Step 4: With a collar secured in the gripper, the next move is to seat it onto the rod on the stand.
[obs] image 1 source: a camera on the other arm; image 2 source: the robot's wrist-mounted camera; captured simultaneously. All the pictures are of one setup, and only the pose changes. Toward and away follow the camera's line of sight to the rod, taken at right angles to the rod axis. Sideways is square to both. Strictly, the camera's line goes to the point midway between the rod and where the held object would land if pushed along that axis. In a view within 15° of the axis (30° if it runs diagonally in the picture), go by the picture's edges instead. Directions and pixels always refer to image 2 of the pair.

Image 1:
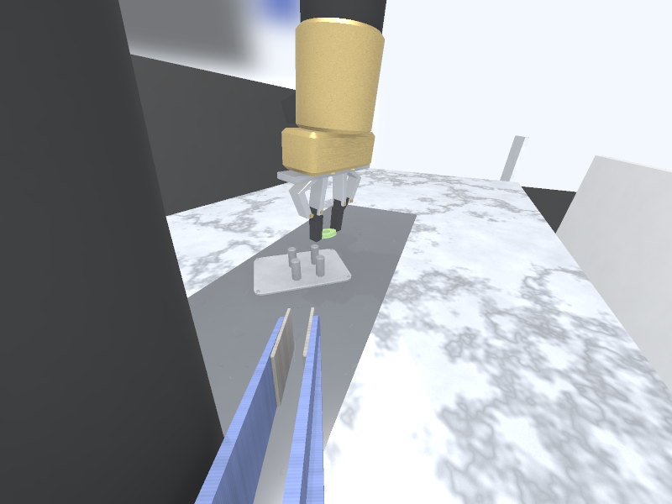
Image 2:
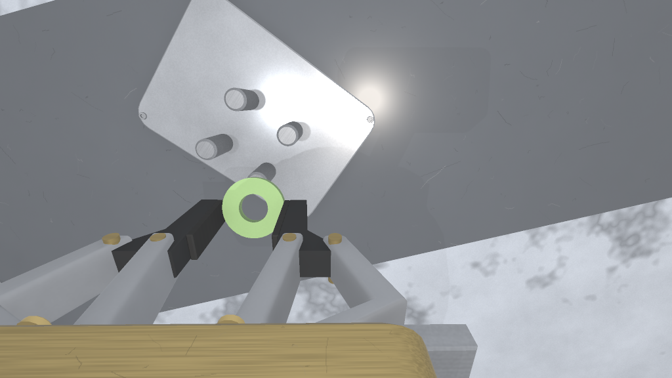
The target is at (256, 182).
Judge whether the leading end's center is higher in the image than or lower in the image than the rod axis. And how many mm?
Lower, 3.6 mm
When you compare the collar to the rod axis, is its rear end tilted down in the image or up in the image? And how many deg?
Up, 11 degrees
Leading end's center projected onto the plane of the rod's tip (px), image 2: (268, 188)

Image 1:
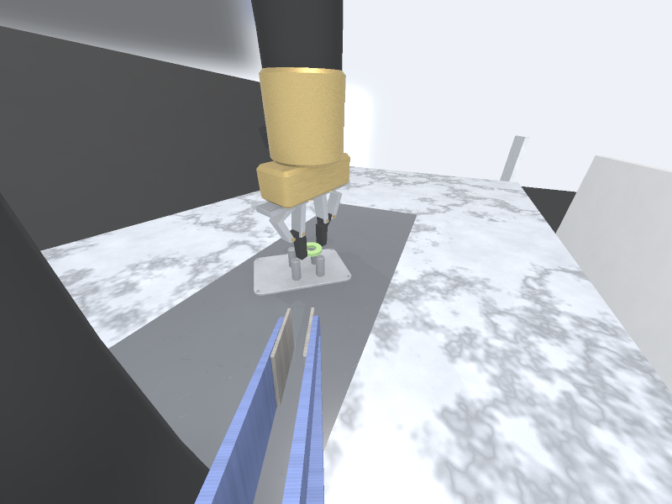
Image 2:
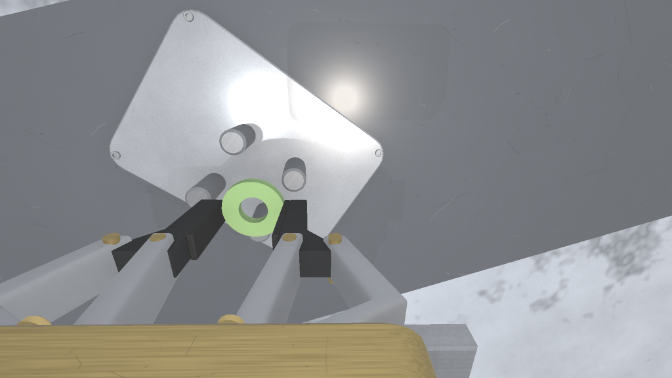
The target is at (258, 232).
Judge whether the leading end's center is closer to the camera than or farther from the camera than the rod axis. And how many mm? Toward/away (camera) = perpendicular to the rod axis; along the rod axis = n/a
Closer, 14.3 mm
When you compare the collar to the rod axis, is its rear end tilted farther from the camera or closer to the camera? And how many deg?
Farther, 7 degrees
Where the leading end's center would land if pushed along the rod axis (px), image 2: (256, 203)

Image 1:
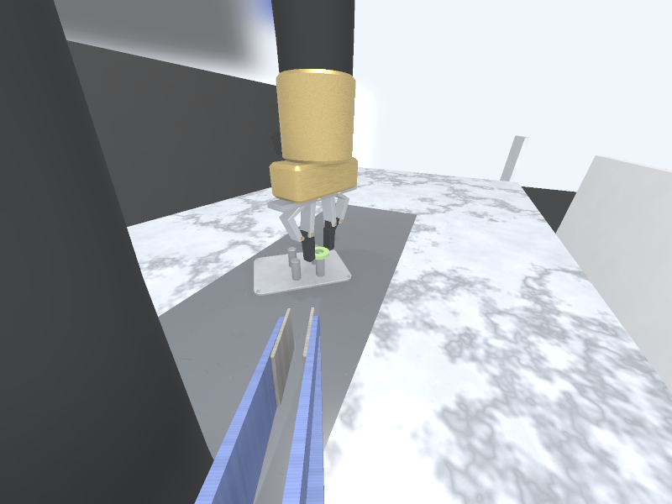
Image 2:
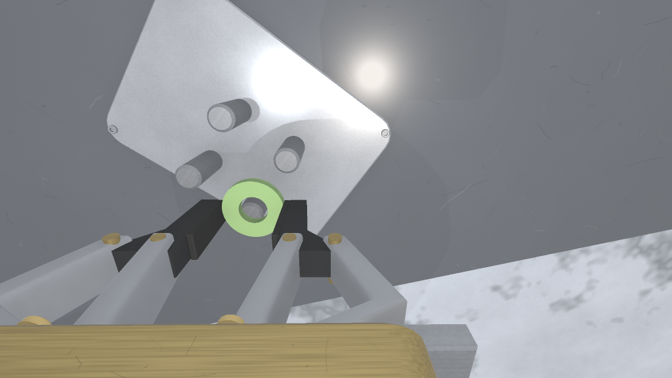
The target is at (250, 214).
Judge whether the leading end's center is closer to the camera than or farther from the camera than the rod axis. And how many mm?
Closer, 5.4 mm
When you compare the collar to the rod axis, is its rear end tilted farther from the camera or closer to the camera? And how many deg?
0 degrees
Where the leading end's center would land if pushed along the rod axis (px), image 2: (255, 205)

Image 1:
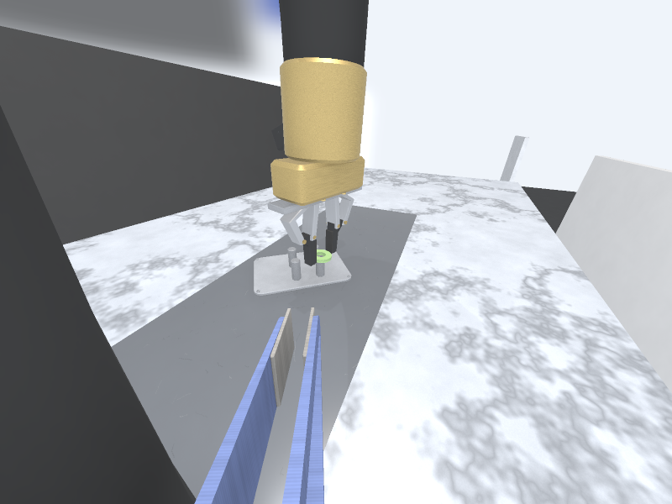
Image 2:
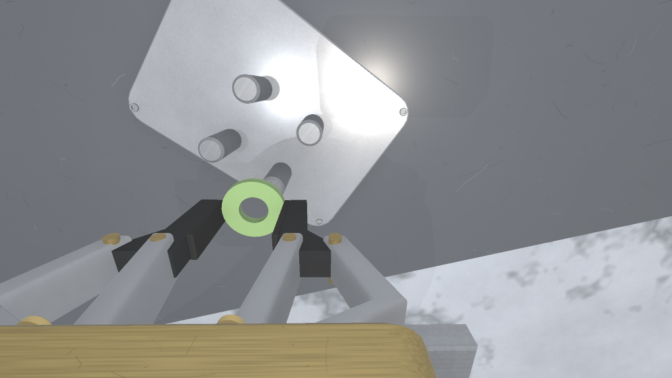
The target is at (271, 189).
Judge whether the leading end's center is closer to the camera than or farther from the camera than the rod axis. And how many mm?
Farther, 9.6 mm
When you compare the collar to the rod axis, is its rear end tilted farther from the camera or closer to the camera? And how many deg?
0 degrees
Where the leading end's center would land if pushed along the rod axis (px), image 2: (257, 202)
